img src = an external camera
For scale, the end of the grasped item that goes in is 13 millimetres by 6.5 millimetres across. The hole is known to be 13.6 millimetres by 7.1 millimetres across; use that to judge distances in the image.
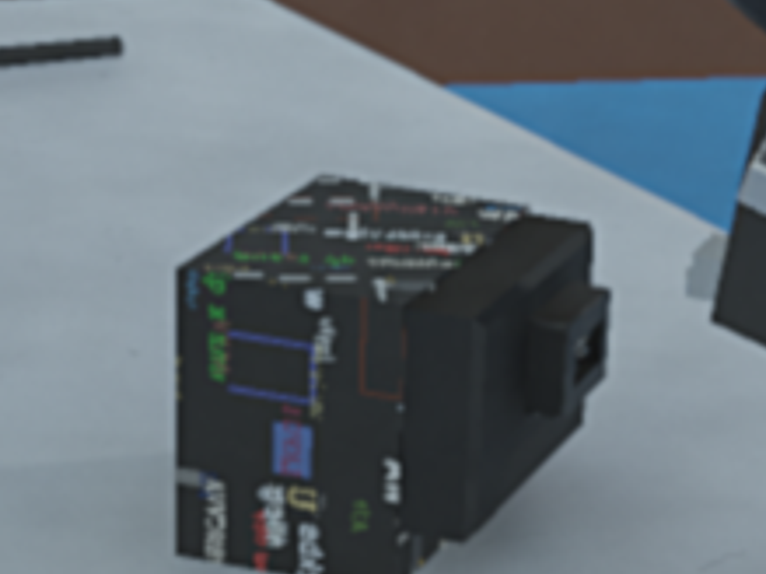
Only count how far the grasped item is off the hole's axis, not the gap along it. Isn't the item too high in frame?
Yes
